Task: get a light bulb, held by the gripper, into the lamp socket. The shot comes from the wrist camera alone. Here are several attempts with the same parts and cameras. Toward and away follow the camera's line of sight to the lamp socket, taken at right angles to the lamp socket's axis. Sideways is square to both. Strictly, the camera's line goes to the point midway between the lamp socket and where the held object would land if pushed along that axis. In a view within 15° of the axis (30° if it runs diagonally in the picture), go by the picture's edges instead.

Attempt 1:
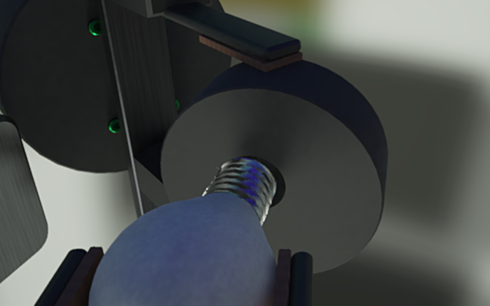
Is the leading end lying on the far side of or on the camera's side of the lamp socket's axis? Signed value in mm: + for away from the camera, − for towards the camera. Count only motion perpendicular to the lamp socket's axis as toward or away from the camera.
-3
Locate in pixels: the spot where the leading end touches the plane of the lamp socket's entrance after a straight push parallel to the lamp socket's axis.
(254, 168)
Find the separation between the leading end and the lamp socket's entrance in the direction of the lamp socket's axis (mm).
4

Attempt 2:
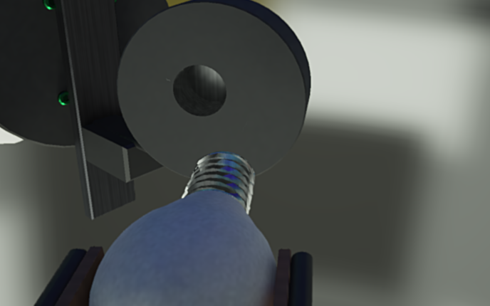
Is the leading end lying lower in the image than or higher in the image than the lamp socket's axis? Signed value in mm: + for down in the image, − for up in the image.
8
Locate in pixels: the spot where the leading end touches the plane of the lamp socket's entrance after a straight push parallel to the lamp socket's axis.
(252, 122)
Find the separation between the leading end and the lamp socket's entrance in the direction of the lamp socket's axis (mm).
28

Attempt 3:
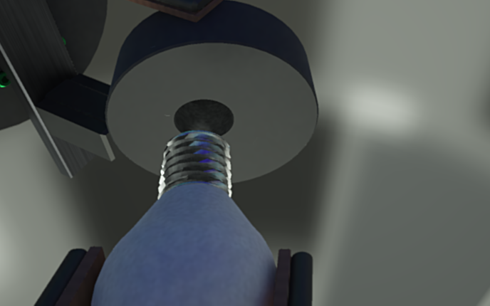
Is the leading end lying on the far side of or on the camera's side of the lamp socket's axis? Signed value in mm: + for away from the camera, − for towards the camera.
-11
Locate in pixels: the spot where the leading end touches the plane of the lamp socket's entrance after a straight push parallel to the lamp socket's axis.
(200, 85)
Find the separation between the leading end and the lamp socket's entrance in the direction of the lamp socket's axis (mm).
18

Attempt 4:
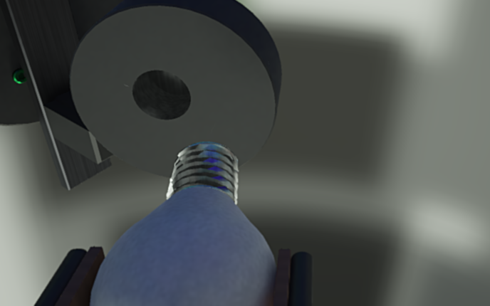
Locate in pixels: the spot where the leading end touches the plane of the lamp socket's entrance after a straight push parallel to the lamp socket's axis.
(228, 101)
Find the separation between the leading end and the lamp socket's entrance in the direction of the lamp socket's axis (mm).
23

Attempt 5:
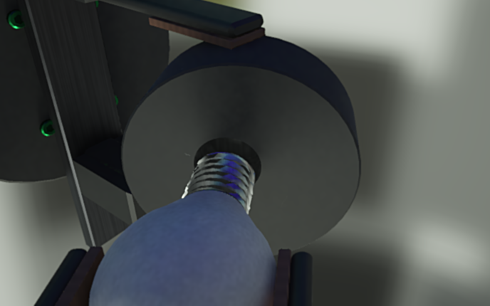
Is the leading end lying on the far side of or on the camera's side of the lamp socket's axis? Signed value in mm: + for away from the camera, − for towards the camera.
0
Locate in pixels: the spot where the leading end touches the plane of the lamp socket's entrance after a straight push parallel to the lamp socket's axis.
(227, 165)
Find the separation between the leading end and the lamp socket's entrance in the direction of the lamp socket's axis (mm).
3

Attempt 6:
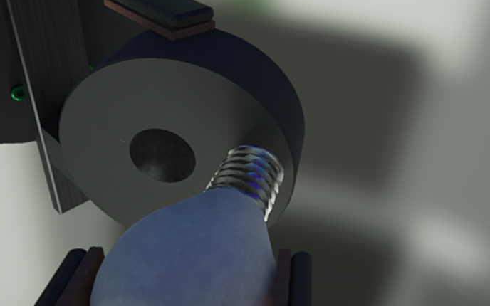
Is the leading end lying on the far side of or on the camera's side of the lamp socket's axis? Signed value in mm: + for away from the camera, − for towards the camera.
-9
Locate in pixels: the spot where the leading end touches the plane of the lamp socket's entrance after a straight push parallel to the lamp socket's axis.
(258, 158)
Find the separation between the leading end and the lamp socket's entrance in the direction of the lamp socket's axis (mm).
3

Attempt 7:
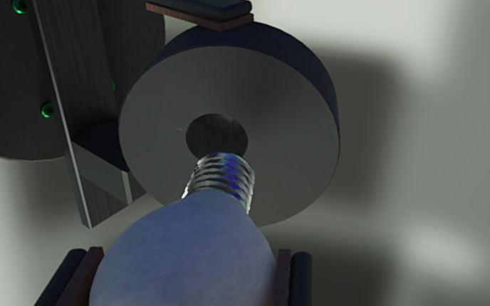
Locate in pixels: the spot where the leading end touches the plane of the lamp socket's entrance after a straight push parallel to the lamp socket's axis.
(234, 142)
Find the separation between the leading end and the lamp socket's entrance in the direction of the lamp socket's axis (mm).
11

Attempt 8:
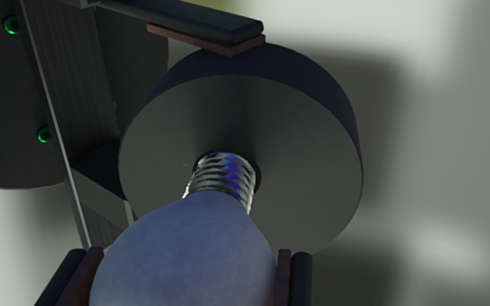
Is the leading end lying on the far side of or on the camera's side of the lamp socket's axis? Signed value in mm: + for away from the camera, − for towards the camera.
0
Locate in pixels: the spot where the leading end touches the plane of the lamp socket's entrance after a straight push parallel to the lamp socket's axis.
(226, 174)
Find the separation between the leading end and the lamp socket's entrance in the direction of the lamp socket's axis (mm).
0
